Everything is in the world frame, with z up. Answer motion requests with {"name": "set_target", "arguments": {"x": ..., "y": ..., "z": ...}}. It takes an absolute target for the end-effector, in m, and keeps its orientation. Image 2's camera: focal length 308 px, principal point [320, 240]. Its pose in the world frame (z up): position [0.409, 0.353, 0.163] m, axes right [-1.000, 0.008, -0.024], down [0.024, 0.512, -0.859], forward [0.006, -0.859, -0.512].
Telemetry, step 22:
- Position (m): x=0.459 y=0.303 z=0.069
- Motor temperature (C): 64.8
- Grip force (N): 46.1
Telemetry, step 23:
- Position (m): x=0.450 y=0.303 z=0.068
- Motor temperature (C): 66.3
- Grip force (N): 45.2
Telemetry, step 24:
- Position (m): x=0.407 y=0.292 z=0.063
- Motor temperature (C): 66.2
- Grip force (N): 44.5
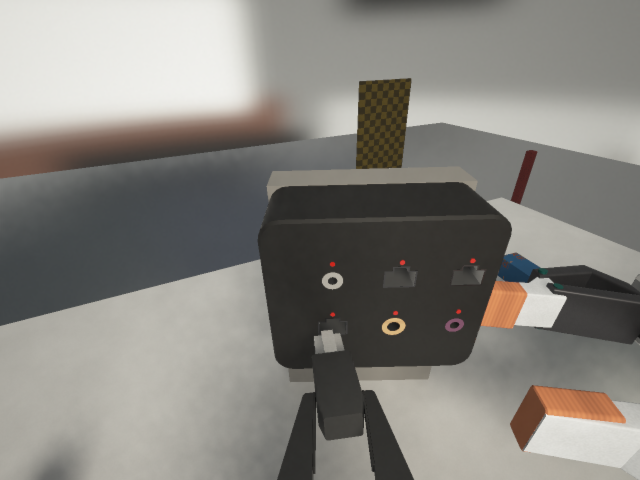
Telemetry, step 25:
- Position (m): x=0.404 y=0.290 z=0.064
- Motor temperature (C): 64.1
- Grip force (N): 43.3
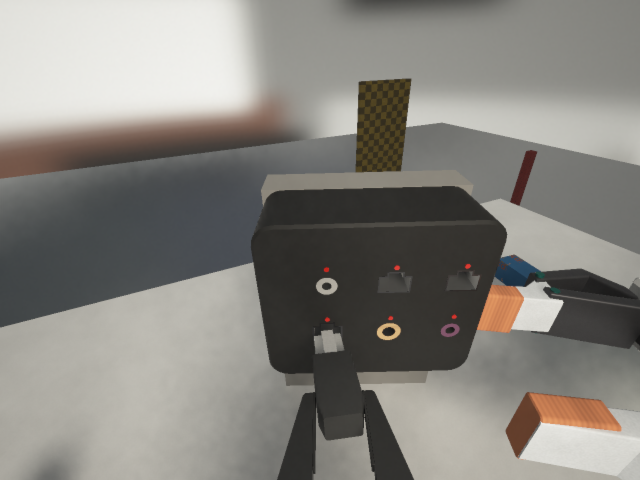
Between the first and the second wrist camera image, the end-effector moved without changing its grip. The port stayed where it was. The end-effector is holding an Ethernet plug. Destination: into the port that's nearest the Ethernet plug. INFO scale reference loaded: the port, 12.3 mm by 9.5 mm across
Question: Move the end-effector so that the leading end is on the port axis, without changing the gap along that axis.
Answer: {"name": "set_target", "arguments": {"x": 0.404, "y": 0.290, "z": 0.064}}

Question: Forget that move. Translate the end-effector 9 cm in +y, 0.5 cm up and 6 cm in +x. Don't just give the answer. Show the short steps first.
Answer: Now at x=0.404 y=0.290 z=0.064
Move by x=0.060 y=0.090 z=0.005
x: 0.404 + 0.060 = 0.464
y: 0.290 + 0.090 = 0.380
z: 0.064 + 0.005 = 0.069
Answer: {"name": "set_target", "arguments": {"x": 0.464, "y": 0.380, "z": 0.069}}
